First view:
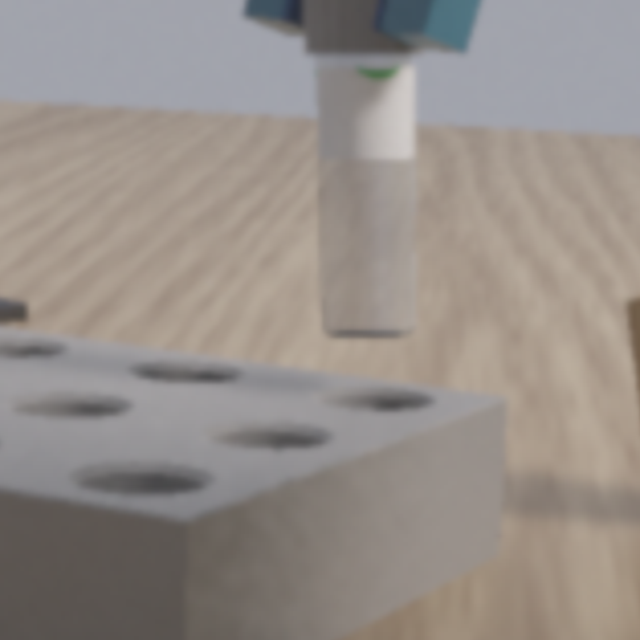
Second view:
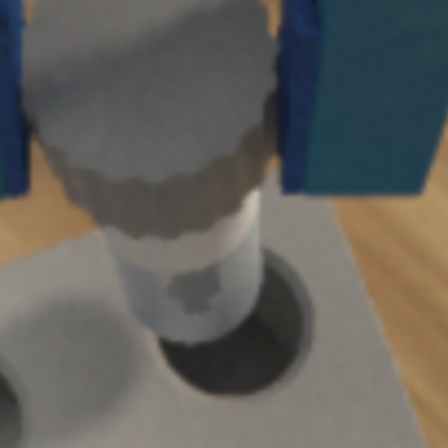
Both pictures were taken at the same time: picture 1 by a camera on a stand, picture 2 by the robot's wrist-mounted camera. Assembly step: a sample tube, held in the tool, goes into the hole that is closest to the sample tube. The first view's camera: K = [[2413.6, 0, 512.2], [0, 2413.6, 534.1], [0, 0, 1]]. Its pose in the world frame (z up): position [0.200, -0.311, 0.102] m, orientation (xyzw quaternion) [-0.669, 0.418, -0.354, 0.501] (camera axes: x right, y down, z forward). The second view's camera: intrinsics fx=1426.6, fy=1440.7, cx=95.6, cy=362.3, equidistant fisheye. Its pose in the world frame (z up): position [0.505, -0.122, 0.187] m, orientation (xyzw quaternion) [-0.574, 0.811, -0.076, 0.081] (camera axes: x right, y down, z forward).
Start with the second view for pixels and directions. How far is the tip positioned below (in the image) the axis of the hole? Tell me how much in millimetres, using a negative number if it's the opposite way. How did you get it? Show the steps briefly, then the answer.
Tip at (191, 277), hole at (230, 321)
Gap along the axis ≈ 9.5 mm
Pushed straight in, it lands at (190, 299)
Its miss has a component of 22.6 px toward the top of the picture
Scale that way ≈ 8.45 px/mm
Offset = 22.6 / 8.45 = 2.7 mm
Answer: -2.7

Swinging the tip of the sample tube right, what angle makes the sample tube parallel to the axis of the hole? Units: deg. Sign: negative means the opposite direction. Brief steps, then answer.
Tip at (191, 277)
50 mm back along its center line: (154, 98)
If it were straight, that would be at (204, 95)
The difference has a component of 50.3 px left
At about 13.14 px/mm, that's 50.3 / 13.14 = 3.8 mm
Its top leans asin(3.8 / 50) = 4° that way, so its tip points right
Answer: -4

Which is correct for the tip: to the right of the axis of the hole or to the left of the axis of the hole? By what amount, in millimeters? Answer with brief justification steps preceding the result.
Tip at (191, 277), hole at (230, 321)
Gap along the axis ≈ 9.5 mm
Pushed straight in, it lands at (190, 299)
Its miss has a component of 39.4 px left
Scale that way ≈ 8.63 px/mm
Offset = 39.4 / 8.63 = 4.6 mm
Answer: Left, 4.6 mm

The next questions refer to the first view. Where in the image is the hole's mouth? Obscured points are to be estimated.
(374, 398)

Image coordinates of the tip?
(368, 334)

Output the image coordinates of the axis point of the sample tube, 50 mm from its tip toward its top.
(364, 16)

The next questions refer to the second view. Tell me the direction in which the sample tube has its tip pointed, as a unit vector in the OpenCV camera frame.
[0.12, 0.21, 0.97]

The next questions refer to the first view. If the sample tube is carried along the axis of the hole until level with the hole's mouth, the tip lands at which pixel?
(366, 391)

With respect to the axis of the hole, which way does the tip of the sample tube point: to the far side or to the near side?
Near side

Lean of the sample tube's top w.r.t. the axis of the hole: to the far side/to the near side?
Far side
